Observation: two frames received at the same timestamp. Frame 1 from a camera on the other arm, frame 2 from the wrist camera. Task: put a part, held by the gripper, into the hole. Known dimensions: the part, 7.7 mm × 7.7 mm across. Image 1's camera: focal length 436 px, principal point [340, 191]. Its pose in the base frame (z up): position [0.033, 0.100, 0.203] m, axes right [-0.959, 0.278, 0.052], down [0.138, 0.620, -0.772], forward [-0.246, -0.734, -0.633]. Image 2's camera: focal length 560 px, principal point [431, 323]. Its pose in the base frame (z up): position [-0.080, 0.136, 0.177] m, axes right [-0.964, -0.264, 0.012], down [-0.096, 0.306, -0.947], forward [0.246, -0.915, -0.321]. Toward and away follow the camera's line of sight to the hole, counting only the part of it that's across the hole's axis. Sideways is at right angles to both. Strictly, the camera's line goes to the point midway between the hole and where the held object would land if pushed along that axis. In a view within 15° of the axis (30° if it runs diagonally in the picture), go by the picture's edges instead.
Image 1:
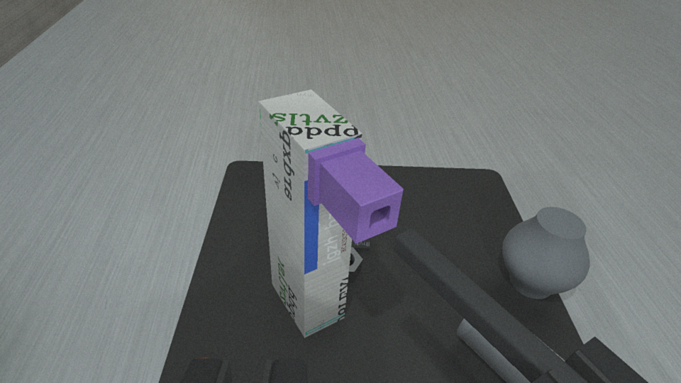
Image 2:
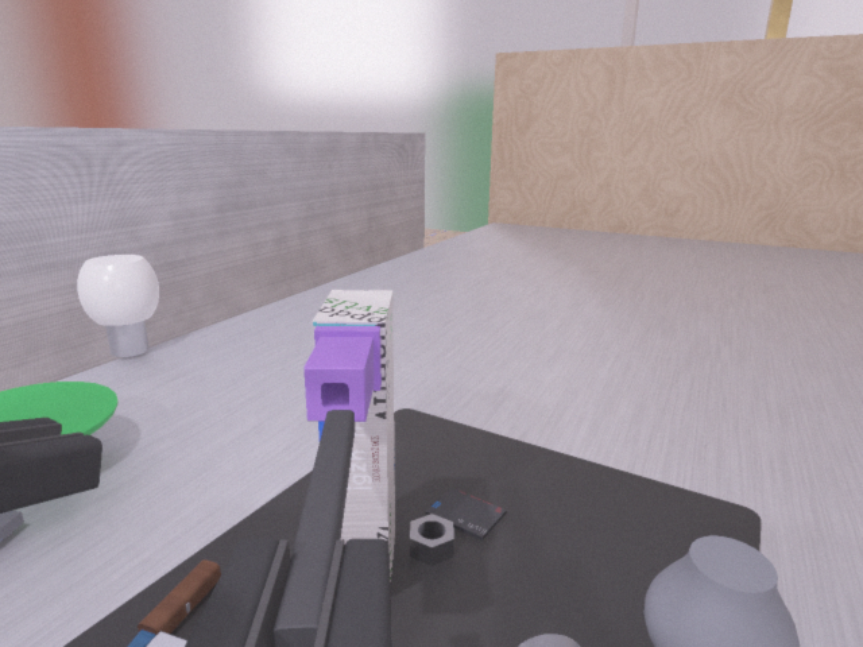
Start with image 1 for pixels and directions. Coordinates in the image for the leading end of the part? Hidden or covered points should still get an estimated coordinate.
[403, 239]
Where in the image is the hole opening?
[379, 217]
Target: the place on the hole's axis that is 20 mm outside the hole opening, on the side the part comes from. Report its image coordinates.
[418, 256]
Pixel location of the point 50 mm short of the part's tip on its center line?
[531, 357]
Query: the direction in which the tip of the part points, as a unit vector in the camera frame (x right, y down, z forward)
[-0.57, -0.54, 0.62]
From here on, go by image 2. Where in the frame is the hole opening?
[335, 395]
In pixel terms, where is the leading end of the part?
[341, 421]
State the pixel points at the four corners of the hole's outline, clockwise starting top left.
[320, 382], [348, 382], [349, 408], [321, 408]
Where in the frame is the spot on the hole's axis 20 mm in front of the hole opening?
[322, 430]
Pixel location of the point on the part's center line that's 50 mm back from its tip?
[317, 548]
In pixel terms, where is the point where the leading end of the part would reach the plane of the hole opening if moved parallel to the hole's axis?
[345, 406]
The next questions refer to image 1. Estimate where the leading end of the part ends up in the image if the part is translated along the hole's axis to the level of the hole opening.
[386, 221]
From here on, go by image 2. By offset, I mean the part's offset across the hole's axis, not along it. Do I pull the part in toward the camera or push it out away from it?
Pull it in toward the camera, 2 mm.
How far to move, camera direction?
2 mm toward the camera.
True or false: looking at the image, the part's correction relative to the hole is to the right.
False
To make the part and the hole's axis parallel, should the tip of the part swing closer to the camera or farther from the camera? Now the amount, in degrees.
Closer, 1°
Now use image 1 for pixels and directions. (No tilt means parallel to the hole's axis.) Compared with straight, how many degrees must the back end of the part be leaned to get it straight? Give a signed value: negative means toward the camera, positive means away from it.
-2°
